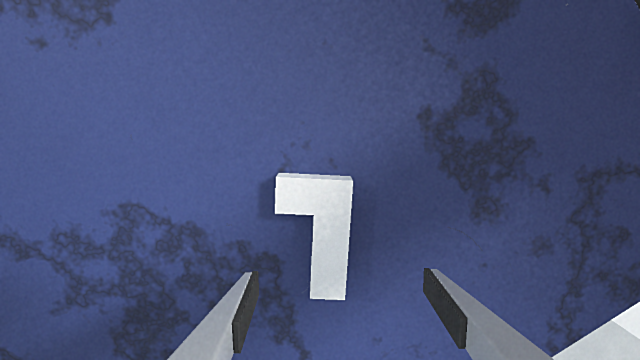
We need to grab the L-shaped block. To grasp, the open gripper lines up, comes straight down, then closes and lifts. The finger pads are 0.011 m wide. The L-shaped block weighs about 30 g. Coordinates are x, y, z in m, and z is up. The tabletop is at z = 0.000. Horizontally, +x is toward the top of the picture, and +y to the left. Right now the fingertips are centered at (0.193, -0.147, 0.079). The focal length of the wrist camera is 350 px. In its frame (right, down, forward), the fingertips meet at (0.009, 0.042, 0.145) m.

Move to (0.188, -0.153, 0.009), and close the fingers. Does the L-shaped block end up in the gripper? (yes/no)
yes

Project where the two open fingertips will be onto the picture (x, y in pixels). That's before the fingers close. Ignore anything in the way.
(286, 237) and (396, 235)
